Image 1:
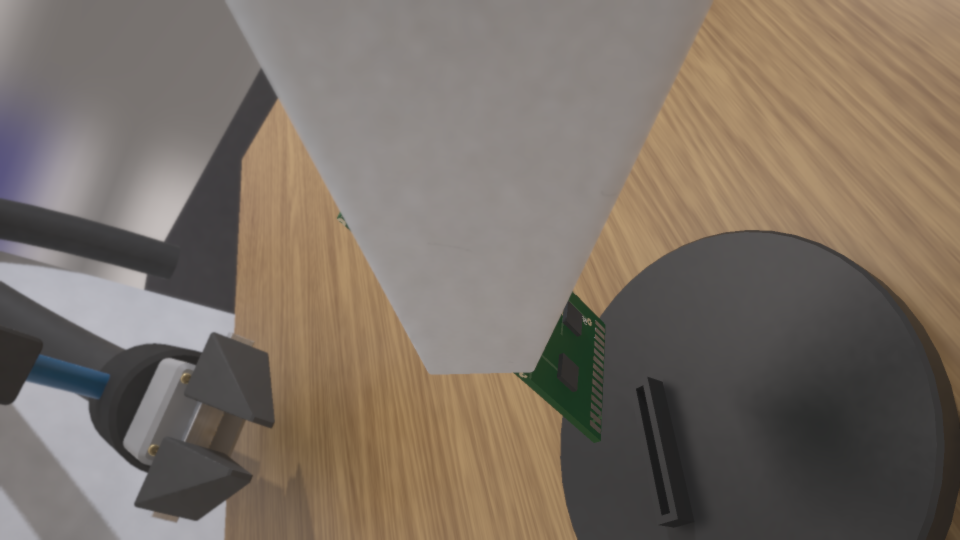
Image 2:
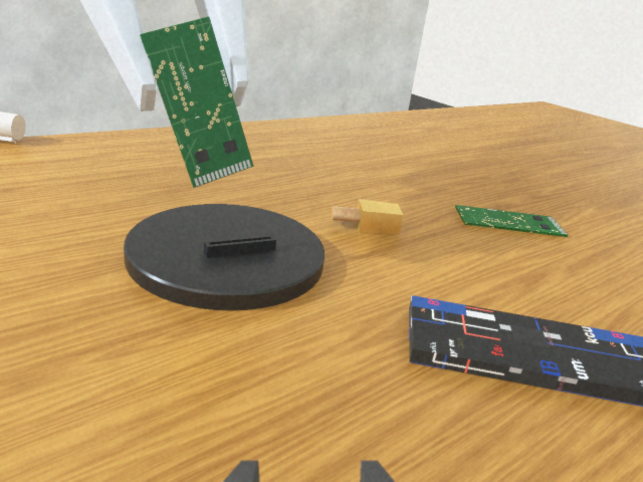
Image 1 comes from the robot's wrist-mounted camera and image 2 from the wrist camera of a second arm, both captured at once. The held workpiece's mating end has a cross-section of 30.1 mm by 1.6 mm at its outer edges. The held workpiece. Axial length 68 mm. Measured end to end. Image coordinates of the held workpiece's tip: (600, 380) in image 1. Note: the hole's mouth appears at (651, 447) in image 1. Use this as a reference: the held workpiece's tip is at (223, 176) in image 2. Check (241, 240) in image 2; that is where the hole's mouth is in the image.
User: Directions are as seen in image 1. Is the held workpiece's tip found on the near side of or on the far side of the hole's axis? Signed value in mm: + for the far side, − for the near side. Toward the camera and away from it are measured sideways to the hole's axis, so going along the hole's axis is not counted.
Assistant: -6.4
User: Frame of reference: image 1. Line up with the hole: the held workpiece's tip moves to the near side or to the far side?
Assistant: far side
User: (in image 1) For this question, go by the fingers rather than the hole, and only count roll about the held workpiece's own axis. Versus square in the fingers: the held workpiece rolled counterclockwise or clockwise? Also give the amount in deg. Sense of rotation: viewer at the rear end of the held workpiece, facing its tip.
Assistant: clockwise, 1°
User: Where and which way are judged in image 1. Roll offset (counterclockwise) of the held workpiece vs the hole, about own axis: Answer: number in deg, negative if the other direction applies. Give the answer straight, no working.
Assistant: 0
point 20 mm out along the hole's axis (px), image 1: (594, 432)
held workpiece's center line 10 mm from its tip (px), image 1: (572, 353)
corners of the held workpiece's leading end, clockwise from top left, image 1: (600, 327), (606, 325), (601, 441), (594, 443)
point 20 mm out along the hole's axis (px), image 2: (243, 201)
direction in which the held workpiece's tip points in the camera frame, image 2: [0.23, 0.88, 0.41]
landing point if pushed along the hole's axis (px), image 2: (221, 231)
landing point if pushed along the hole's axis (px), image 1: (684, 406)
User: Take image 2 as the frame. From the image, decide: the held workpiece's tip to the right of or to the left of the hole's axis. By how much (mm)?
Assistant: left, 9.7 mm
